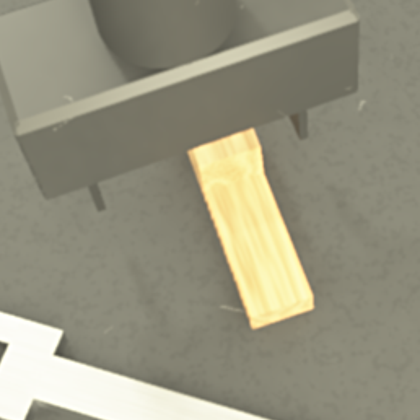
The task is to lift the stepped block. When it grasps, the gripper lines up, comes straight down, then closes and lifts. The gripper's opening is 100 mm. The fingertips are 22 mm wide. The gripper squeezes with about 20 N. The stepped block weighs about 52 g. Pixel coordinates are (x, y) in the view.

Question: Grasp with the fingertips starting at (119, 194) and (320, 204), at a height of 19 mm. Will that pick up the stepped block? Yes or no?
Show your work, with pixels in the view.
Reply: Way in: clear.
The fingers overlap it by 19 mm from their tips.
They meet a corner or a slope.
That's too steep for friction to hold.
Answer: No
